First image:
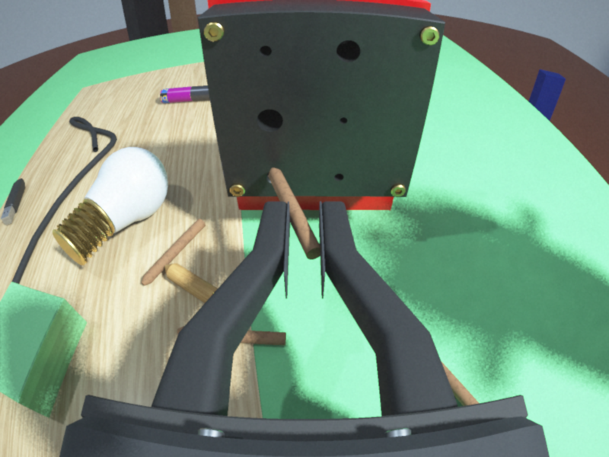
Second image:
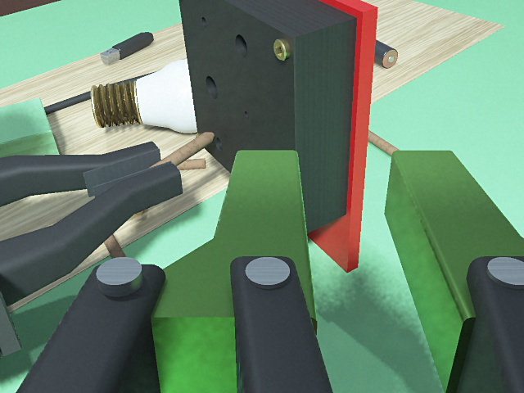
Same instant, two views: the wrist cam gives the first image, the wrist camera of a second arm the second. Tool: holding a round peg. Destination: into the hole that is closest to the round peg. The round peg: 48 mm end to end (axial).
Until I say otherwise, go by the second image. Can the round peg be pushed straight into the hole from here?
Not yet. Swing the round peg's back end 10° toward the top of the picture and 17° away from the viewer, pivoting on its tip. Shift the round peg 4.7 mm toward the bottom of the picture and 3.3 mm away from the viewer. Then guide it straight in.
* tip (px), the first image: (272, 170)
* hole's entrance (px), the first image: (273, 177)
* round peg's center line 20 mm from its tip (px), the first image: (287, 199)
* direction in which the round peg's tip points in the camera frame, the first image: [-0.34, -0.67, 0.65]
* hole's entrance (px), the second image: (218, 143)
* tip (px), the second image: (212, 134)
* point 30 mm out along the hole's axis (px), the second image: (157, 167)
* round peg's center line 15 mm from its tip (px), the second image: (189, 150)
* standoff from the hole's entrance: 2.3 mm
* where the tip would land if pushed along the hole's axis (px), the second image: (217, 133)
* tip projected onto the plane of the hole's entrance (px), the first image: (273, 166)
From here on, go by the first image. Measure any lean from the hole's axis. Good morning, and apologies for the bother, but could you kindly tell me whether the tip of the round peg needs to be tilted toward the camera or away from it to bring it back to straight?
Toward
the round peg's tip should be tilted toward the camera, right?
yes
